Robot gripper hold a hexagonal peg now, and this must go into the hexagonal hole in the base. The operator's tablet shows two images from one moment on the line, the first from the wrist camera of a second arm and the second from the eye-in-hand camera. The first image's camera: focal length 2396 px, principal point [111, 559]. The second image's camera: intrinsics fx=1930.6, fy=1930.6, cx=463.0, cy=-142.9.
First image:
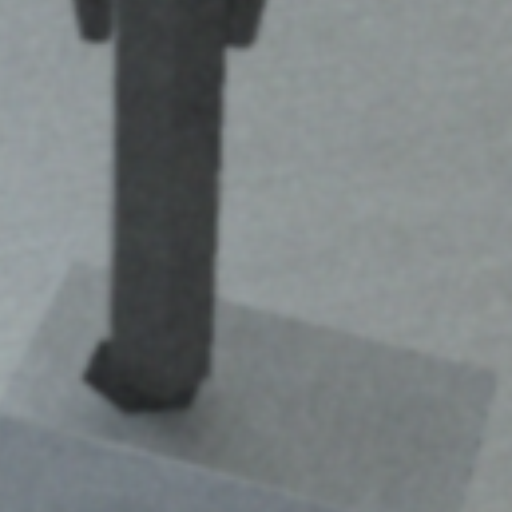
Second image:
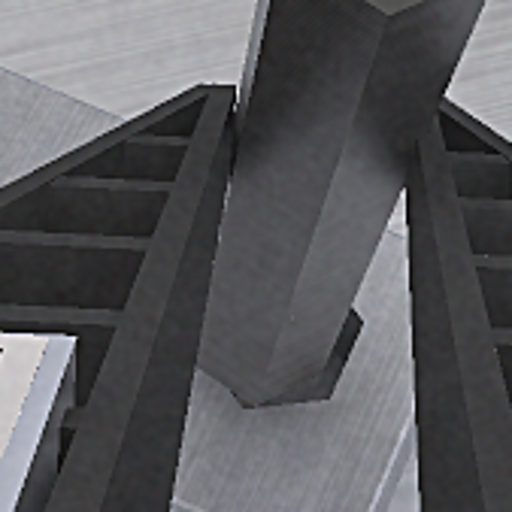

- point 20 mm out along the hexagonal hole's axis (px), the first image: [162, 244]
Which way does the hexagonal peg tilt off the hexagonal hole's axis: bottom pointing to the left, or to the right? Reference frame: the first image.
right
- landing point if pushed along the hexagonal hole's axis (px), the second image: [260, 337]
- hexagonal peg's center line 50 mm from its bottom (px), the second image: [319, 142]
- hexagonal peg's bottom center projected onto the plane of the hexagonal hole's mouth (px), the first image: [158, 370]
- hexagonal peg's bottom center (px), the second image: [260, 332]
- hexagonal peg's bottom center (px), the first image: [159, 360]
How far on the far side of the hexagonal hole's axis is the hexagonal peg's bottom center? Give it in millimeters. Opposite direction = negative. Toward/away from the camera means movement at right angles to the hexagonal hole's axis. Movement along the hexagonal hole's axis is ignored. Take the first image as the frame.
1.0
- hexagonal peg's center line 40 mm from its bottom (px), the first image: [167, 77]
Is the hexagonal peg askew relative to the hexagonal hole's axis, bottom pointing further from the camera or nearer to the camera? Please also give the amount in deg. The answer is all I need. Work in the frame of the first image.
nearer, 1°
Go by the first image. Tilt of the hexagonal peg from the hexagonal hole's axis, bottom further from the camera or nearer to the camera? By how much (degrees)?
nearer, 1°
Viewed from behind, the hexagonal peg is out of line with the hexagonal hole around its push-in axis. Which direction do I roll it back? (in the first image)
Clockwise
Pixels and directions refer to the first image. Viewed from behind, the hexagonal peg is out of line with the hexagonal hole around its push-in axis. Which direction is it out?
Counterclockwise
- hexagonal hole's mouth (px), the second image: [279, 331]
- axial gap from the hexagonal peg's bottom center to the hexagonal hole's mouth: 1.6 mm
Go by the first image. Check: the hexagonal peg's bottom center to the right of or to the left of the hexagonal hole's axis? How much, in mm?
right, 1.7 mm
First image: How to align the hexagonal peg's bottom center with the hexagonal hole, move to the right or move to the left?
left
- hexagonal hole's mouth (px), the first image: [144, 373]
